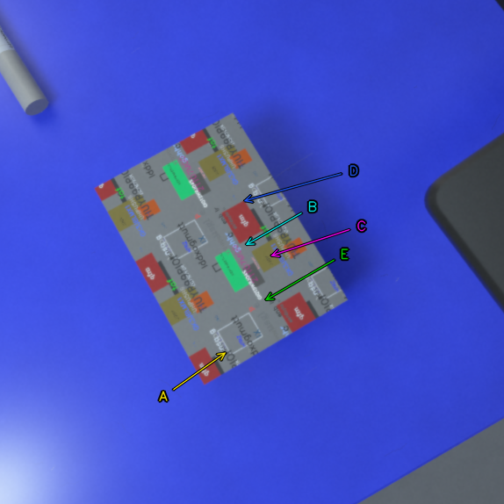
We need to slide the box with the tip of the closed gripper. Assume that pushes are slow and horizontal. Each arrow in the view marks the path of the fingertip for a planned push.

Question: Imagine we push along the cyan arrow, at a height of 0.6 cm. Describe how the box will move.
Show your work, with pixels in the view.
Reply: The push goes from (301, 213) to (246, 244).
In the view, it goes mostly left.
The center of mass is at (218, 251). Projected to the push's height, it's at (218, 257).
The push's line passes through the center of mass.
Pushing left, through the center of mass, slides it with almost no turn.
Answer: It slides along with almost no turn.
